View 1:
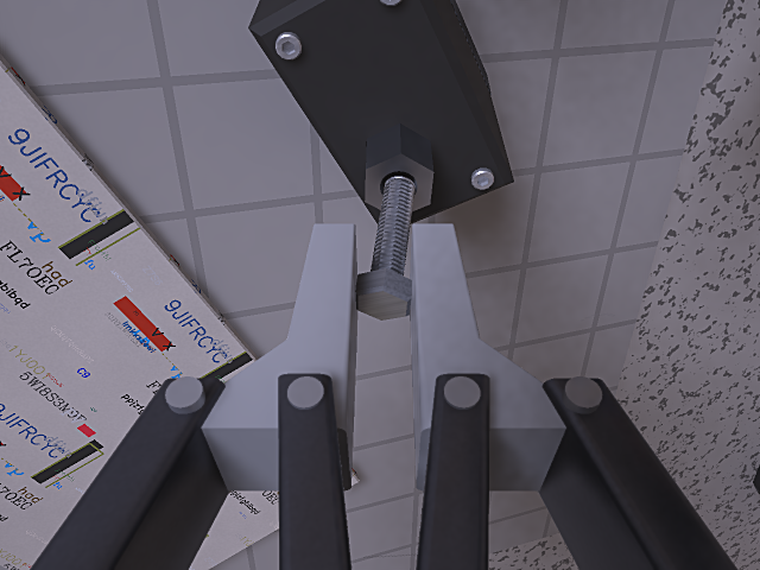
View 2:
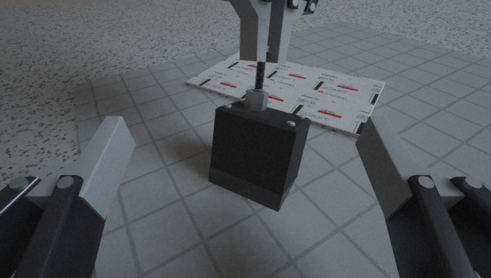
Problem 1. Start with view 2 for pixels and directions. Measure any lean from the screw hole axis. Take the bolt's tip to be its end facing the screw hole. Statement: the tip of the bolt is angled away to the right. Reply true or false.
true
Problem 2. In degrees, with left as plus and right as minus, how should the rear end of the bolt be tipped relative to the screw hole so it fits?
-2.6°
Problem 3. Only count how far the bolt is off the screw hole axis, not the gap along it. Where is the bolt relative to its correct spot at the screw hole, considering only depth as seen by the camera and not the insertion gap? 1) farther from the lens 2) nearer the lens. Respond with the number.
2
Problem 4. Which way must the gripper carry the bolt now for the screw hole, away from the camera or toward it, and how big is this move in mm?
Away from the camera, 1 mm.
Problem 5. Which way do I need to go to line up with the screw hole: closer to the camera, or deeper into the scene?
Deeper into the scene.
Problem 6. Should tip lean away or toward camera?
away
